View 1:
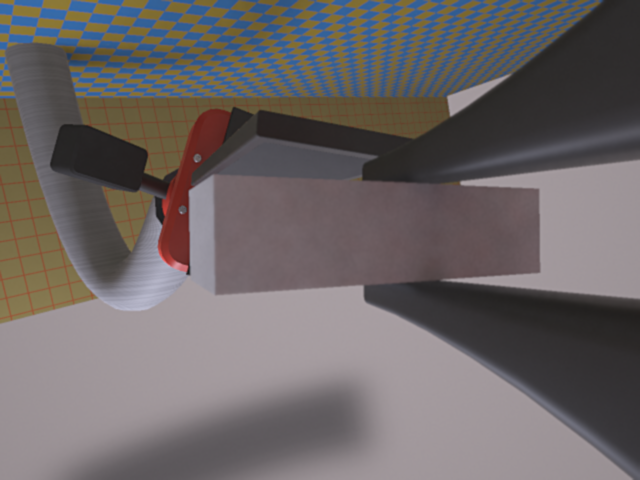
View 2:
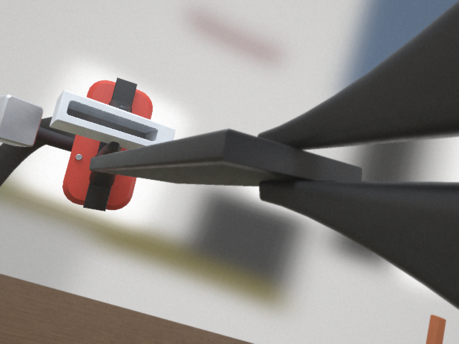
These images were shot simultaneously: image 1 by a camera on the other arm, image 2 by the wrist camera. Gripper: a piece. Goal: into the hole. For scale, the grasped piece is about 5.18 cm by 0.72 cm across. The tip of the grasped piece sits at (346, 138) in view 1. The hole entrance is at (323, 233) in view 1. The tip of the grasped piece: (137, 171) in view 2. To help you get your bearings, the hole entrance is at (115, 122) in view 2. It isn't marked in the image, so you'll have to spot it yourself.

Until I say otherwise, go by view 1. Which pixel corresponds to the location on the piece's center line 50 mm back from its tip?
(286, 164)

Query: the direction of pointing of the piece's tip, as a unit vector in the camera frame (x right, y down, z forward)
[0.41, 0.00, -0.91]

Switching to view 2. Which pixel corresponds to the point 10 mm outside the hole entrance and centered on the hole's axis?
(120, 120)

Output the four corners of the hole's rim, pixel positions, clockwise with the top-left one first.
(70, 99), (158, 129), (155, 142), (66, 114)

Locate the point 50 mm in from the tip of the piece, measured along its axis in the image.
(177, 169)

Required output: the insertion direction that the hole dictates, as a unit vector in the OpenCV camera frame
[-0.58, 0.02, 0.81]

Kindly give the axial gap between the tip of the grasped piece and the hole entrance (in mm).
16 mm

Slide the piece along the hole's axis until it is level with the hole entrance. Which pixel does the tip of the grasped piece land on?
(128, 171)

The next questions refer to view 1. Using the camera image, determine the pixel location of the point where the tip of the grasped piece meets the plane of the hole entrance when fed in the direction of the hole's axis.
(375, 125)

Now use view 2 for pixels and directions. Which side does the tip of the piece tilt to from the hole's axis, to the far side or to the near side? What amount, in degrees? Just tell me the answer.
0 degrees

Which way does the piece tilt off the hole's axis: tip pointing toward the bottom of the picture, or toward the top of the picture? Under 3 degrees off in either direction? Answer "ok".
ok

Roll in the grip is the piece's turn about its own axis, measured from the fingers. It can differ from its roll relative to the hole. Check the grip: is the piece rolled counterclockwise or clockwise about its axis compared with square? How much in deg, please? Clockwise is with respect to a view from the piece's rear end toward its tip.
clockwise, 11 degrees

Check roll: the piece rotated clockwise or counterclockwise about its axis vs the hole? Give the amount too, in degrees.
counterclockwise, 5 degrees

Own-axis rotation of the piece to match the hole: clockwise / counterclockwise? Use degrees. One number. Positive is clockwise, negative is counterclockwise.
5
